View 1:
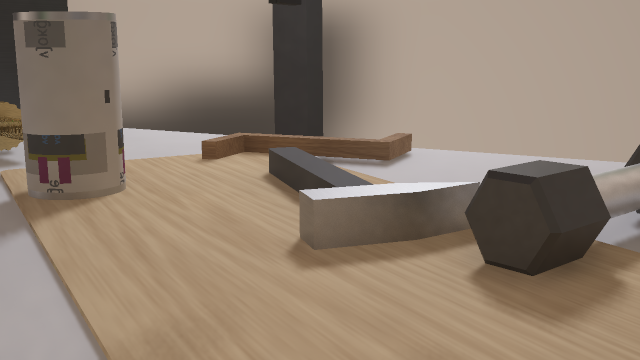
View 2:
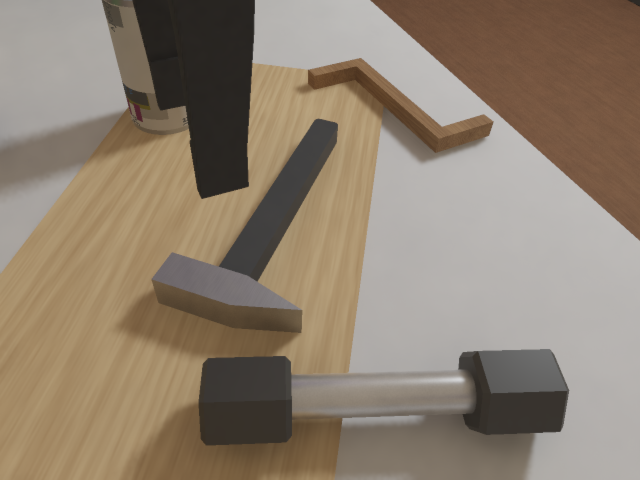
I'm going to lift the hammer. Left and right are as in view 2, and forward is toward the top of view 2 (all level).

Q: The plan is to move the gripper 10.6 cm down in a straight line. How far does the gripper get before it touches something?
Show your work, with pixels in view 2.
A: Path of the gripper's tip: (199, 142) to (218, 270)
Height above the table: 12.1 cm to 1.6 cm
After 9.7 cm, a finger hits the hammer at (252, 297).
Answer: About 9.7 cm
